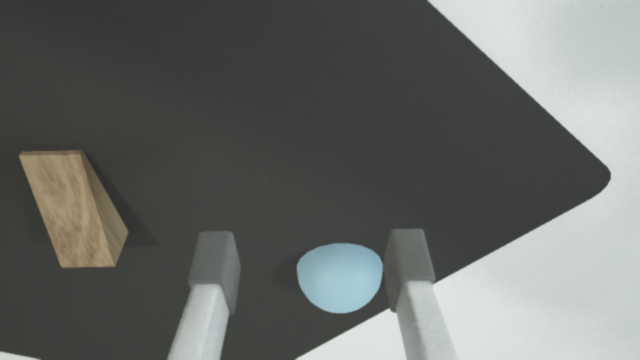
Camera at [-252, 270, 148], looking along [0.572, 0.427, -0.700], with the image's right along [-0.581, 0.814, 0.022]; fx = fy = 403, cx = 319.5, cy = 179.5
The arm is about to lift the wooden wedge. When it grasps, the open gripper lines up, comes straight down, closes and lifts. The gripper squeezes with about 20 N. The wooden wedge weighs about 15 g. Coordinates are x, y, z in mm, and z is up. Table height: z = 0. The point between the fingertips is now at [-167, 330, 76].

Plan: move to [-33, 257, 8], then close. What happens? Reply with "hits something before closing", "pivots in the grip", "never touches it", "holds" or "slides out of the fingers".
hits something before closing

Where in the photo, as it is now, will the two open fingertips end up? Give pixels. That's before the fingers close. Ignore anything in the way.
[15, 220] and [101, 219]

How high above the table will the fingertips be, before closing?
8 mm
